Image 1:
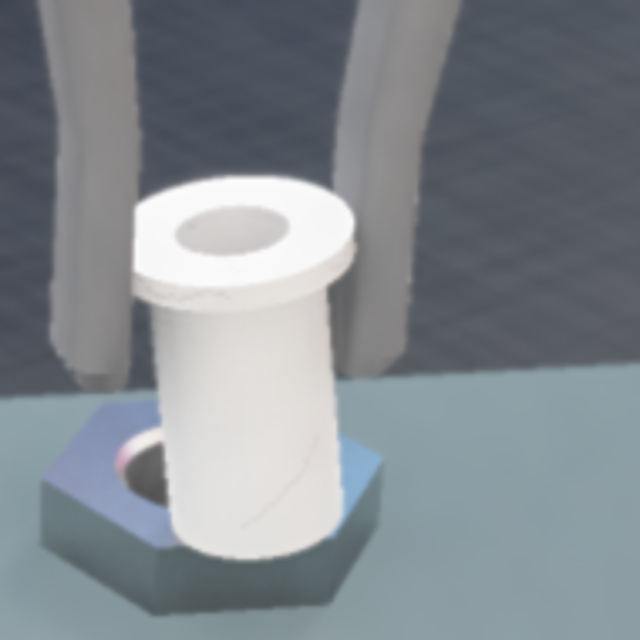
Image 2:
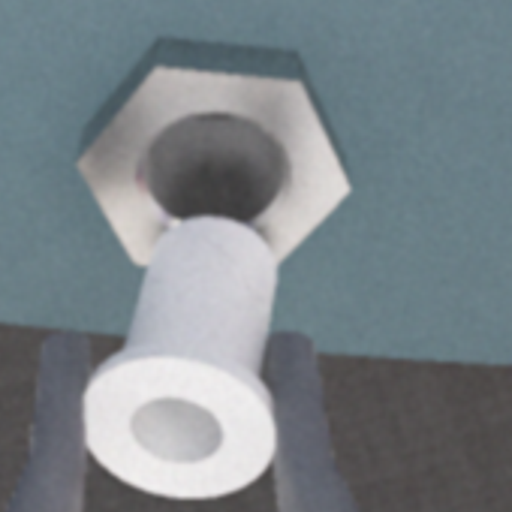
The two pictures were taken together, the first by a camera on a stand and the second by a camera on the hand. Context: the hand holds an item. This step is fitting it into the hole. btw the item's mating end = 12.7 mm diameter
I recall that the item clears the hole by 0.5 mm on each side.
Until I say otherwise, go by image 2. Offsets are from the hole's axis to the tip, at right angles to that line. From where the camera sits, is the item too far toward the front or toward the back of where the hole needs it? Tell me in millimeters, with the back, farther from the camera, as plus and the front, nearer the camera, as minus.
+10.1 mm

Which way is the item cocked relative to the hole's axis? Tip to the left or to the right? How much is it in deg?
Right, 7°

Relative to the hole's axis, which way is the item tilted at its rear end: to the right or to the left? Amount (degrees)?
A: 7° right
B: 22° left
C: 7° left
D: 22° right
C
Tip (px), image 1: (257, 513)
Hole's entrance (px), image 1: (214, 467)
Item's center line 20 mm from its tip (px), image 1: (235, 273)
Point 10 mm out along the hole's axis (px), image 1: (220, 351)
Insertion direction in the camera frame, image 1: [-0.02, 0.87, 0.49]
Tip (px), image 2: (213, 268)
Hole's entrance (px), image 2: (214, 177)
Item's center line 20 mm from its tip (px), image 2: (182, 404)
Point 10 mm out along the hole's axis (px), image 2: (213, 239)
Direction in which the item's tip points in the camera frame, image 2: [0.17, -0.46, 0.87]
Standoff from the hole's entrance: 1.5 mm
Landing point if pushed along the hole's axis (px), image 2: (213, 259)
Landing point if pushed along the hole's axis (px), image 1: (256, 530)
